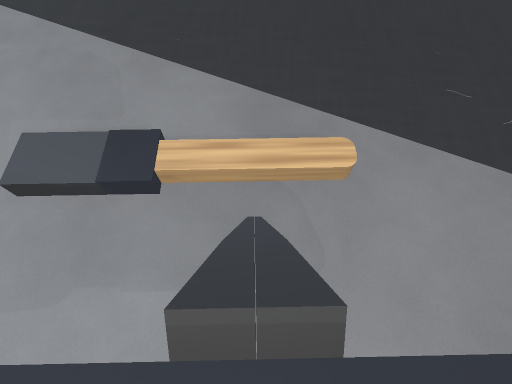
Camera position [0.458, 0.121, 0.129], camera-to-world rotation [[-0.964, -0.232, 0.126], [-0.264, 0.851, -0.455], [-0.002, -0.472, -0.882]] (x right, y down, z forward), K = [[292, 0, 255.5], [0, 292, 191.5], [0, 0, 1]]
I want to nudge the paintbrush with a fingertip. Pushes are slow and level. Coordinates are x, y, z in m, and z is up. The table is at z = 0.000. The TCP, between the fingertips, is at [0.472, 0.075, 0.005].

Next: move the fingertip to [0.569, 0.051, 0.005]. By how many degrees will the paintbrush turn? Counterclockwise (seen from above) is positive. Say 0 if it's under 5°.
-17

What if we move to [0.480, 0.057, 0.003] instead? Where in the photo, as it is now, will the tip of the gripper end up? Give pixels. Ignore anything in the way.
[248, 191]

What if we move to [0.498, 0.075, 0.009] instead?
[199, 210]
